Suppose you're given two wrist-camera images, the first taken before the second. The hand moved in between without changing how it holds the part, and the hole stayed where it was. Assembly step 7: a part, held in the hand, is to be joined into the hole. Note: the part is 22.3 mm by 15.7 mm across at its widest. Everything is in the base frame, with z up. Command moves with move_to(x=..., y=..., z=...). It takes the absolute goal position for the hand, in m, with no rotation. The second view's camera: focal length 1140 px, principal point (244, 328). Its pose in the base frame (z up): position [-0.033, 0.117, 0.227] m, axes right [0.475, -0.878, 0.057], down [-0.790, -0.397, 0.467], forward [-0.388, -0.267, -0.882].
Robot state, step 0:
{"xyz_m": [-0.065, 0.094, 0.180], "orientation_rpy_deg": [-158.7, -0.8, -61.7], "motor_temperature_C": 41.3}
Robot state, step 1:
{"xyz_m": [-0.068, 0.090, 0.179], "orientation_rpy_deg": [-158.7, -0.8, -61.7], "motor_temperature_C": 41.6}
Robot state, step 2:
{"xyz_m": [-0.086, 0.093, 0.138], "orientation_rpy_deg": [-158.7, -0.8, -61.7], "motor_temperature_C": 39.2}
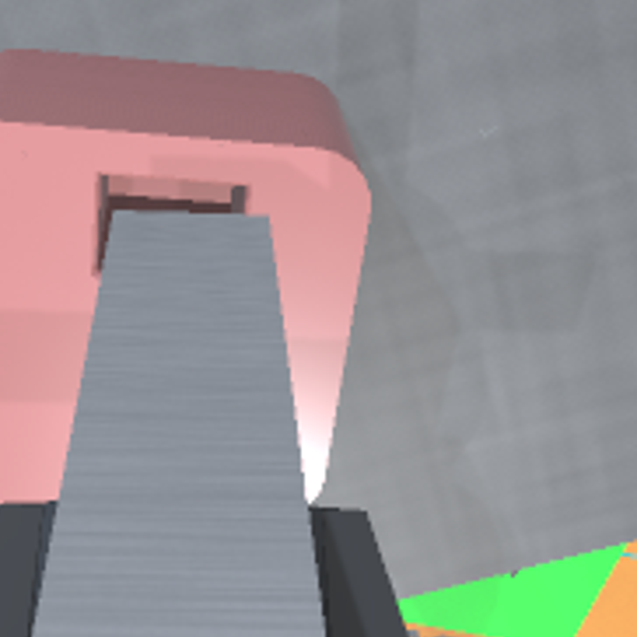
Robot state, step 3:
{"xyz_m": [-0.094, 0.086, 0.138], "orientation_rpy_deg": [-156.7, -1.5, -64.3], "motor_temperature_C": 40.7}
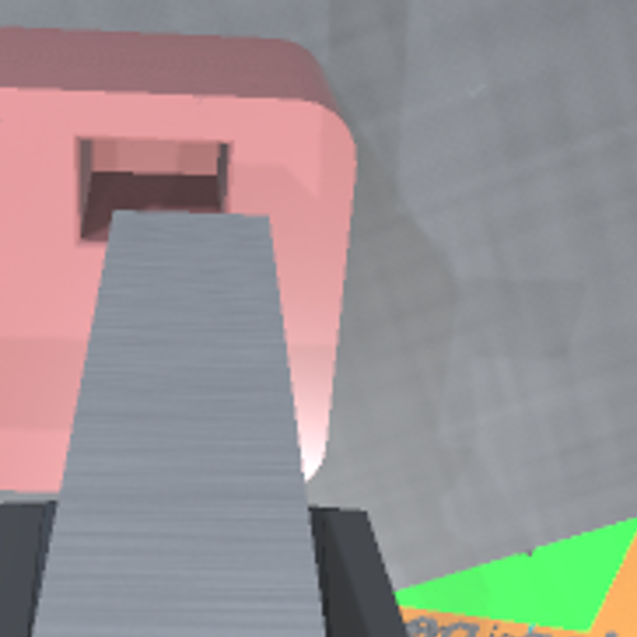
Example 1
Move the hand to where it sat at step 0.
move_to(x=-0.065, y=0.094, z=0.180)
